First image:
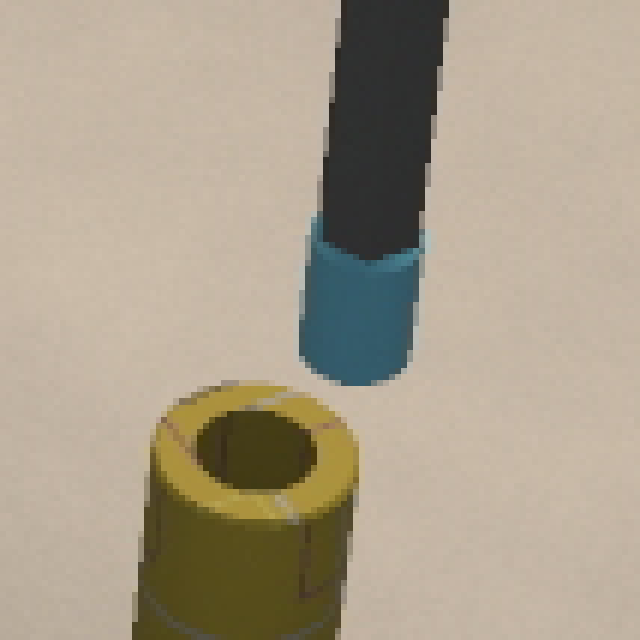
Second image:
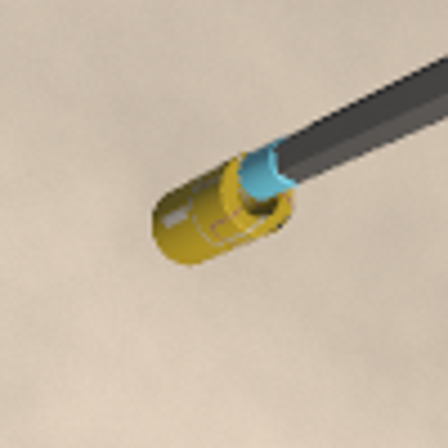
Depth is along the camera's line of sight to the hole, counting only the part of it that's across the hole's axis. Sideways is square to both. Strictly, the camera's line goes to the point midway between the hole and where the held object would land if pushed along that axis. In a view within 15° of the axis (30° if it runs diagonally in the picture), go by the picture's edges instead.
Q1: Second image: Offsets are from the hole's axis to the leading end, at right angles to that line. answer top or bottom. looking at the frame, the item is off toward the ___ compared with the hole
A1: top
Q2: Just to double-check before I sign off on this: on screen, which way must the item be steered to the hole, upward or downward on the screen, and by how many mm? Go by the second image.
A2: Downward, 3 mm
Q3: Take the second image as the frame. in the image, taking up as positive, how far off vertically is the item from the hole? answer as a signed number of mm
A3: +3 mm
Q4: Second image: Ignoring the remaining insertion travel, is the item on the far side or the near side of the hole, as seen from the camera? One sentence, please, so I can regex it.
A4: It is on the near side.
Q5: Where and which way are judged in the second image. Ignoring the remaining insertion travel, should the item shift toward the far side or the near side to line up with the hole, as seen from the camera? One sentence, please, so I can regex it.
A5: It should shift toward the far side.
